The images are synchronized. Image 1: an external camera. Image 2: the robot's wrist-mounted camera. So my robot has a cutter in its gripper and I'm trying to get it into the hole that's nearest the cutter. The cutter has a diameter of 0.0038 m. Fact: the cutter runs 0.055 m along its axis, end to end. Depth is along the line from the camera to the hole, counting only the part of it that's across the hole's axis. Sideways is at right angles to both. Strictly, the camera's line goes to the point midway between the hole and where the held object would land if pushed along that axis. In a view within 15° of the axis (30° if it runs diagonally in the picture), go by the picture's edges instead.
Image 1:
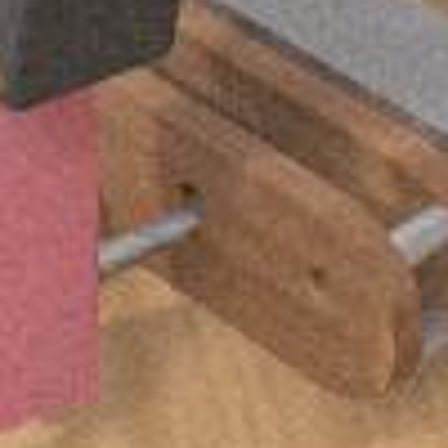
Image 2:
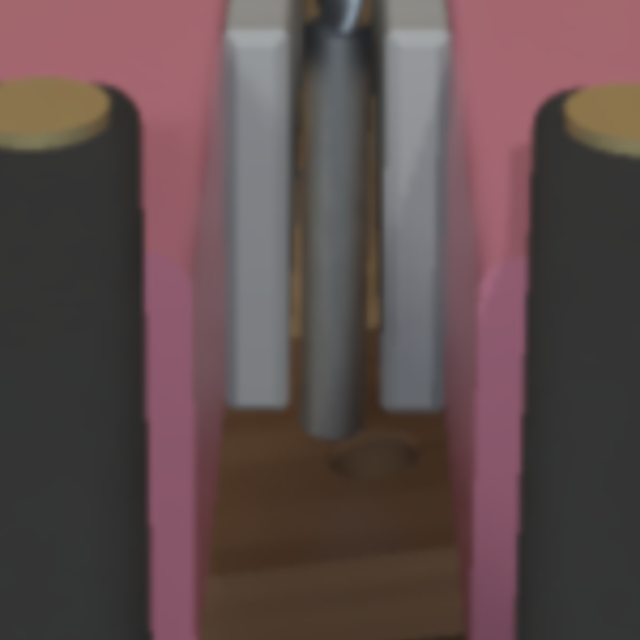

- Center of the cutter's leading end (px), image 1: (194, 219)
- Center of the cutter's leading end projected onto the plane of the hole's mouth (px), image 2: (336, 455)
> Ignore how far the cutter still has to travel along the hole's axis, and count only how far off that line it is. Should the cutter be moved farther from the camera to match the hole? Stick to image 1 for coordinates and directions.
Yes
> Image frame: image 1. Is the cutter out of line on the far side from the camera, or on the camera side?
On the camera side, 1.3 mm.
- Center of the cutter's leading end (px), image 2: (332, 428)
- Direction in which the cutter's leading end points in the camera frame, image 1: [0.82, -0.32, 0.47]
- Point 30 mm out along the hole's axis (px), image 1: (2, 318)
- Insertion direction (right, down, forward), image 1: [0.72, -0.39, 0.57]
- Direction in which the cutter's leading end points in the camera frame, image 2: [-0.01, 0.98, 0.20]
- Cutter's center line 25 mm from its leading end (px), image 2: (337, 15)
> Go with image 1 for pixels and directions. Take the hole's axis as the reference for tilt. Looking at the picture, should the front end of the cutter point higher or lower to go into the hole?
higher
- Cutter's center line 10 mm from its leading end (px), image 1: (125, 250)
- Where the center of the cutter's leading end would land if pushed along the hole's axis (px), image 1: (205, 213)
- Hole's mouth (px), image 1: (192, 203)
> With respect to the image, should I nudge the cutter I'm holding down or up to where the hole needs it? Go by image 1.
up
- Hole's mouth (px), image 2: (373, 453)
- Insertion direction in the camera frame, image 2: [0.14, 0.97, 0.19]
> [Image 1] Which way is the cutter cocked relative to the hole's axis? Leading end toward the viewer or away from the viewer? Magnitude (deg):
Toward, 6°
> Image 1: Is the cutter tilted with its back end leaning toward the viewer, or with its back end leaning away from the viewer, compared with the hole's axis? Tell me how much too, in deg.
Away, 6°
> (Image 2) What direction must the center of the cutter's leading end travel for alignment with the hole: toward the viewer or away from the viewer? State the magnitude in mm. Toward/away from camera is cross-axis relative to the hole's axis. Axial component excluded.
Toward, 0.5 mm
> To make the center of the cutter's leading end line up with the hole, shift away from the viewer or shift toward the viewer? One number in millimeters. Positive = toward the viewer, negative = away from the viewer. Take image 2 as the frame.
0.5
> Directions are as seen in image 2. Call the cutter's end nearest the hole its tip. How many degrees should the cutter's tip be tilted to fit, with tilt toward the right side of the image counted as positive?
9°
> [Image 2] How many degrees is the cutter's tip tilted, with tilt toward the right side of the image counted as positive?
-9°
